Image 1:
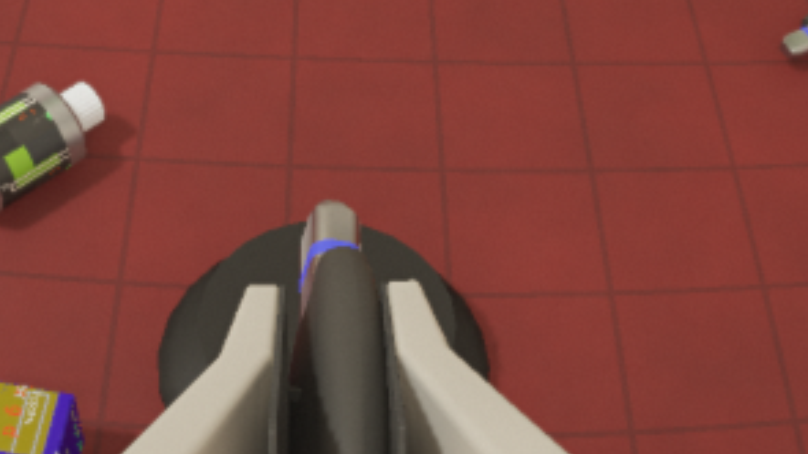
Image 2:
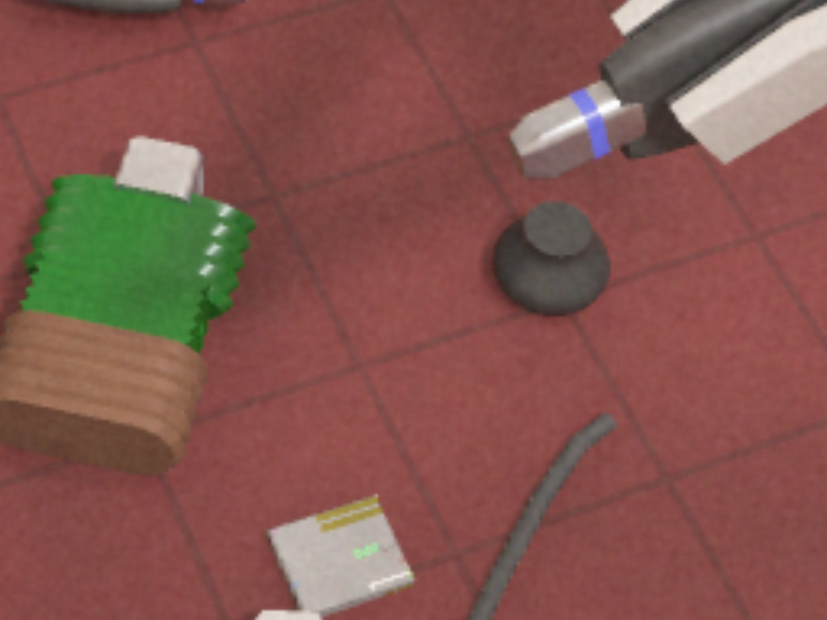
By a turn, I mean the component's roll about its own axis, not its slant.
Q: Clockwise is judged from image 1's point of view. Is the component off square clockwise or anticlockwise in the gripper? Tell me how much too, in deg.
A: 14.7° clockwise

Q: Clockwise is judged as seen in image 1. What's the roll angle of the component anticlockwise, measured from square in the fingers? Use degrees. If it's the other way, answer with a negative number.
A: -14.7

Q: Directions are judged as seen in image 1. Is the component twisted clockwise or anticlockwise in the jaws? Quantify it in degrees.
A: 14.7° clockwise
